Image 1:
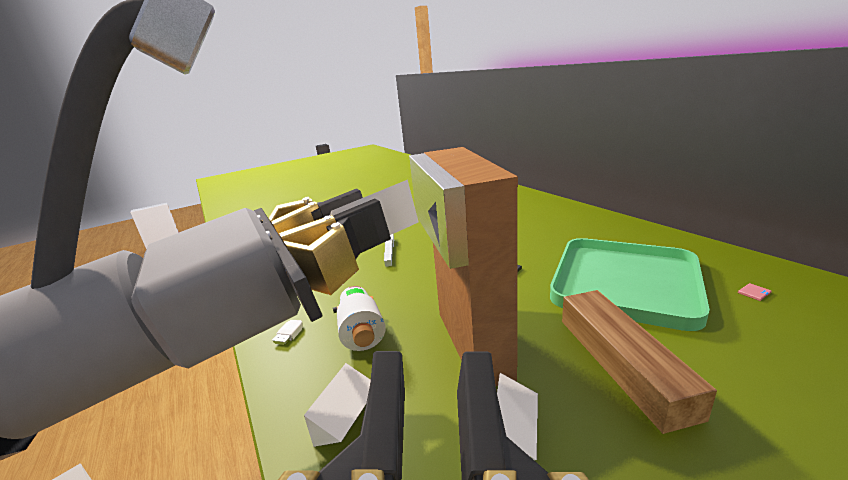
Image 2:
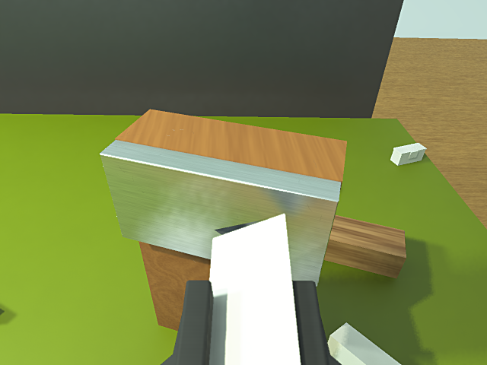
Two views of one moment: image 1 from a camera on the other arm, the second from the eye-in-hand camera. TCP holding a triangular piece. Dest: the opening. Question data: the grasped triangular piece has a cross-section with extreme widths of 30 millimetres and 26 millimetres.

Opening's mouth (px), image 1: (434, 220)
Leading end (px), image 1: (407, 198)
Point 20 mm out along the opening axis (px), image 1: (406, 225)
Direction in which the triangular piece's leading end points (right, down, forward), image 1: [0.84, -0.41, 0.35]
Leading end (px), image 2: (258, 238)
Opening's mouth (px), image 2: (254, 239)
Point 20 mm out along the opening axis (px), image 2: (241, 273)
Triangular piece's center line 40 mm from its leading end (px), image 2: (262, 349)
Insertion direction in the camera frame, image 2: [0.29, -0.58, 0.77]
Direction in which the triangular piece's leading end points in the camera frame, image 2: [0.00, -0.71, 0.70]
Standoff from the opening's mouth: 18.2 mm
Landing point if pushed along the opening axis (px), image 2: (269, 208)
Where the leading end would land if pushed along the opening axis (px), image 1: (433, 194)
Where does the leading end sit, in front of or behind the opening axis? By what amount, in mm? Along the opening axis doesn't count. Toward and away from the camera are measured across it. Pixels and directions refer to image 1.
In front, 12.4 mm
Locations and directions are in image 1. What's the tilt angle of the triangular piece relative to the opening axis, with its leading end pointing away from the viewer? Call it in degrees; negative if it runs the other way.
13
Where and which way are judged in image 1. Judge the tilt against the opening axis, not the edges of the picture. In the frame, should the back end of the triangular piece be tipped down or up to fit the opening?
up
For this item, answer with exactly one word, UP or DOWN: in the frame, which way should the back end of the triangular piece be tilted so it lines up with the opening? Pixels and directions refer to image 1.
UP
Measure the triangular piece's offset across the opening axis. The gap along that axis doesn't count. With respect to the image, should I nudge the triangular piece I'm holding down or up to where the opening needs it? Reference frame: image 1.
down
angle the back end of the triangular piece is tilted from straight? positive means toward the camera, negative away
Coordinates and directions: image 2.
-5°
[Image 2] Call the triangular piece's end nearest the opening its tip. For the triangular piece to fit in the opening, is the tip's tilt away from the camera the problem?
No
